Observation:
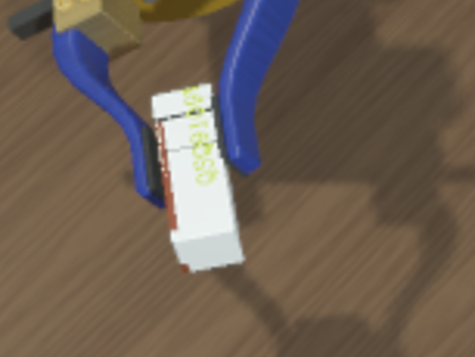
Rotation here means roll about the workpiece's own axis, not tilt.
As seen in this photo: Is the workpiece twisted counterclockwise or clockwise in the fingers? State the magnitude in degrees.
21 degrees clockwise
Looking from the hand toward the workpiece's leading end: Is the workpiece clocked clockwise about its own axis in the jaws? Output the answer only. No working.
no
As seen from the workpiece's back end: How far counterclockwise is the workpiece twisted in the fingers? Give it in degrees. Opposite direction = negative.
21
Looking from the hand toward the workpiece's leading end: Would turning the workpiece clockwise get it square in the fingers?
yes
